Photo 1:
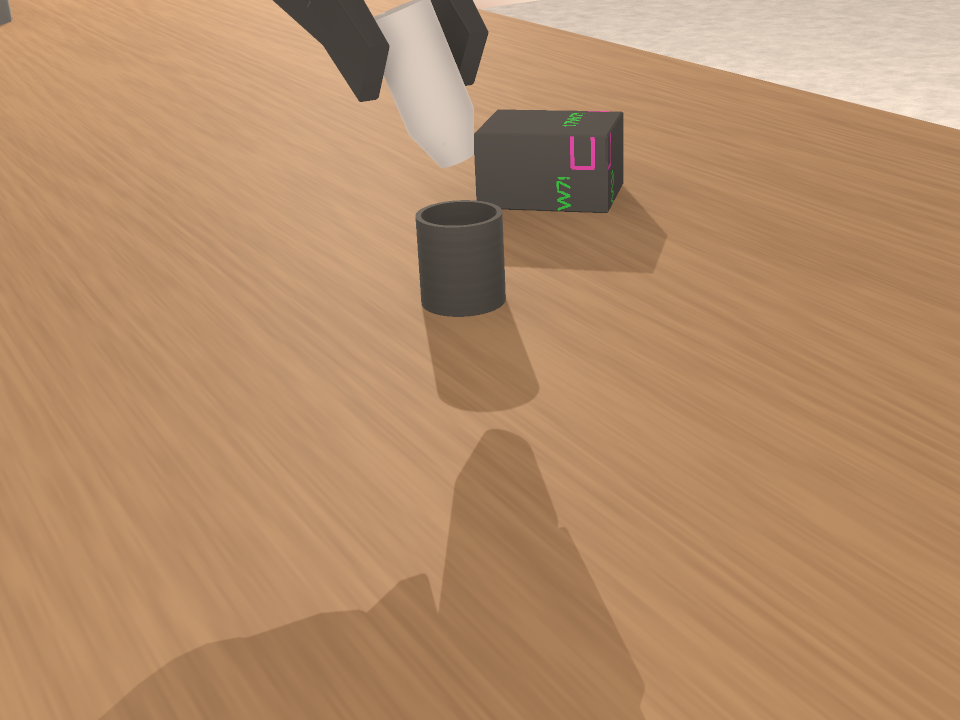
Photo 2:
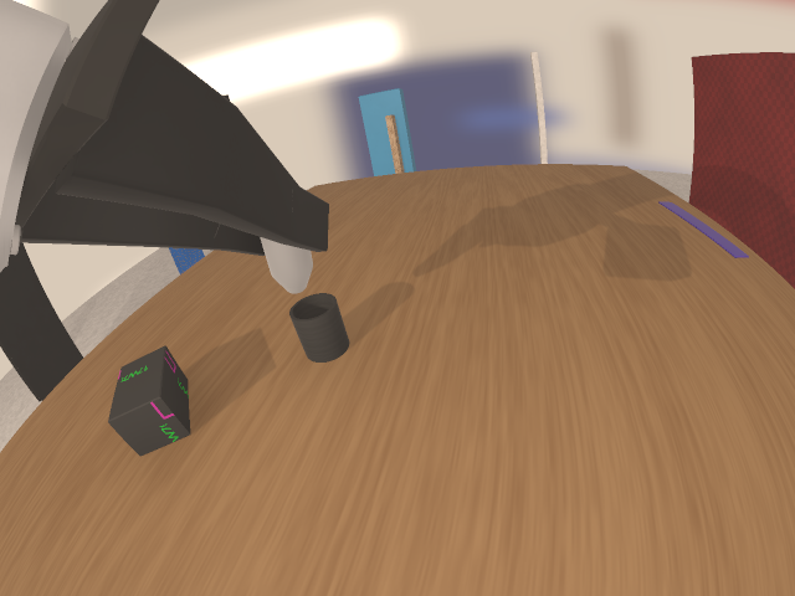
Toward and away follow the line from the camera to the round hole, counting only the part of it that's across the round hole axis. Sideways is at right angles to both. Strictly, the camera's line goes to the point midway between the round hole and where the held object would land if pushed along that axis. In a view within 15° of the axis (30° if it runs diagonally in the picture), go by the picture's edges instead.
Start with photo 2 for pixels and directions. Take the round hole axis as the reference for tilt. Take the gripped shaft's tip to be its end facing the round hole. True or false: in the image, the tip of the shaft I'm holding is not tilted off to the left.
False

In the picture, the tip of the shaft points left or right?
left

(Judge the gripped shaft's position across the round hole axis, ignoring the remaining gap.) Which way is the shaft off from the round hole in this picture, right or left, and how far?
Left, 4 mm

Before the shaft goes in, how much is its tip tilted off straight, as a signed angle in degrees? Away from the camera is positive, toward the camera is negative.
+20°

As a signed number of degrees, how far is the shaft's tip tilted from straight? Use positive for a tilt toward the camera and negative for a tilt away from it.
-20°

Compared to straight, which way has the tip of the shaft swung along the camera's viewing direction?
Away from the camera

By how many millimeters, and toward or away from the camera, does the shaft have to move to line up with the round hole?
1 mm away from the camera.

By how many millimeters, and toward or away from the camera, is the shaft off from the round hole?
1 mm toward the camera.
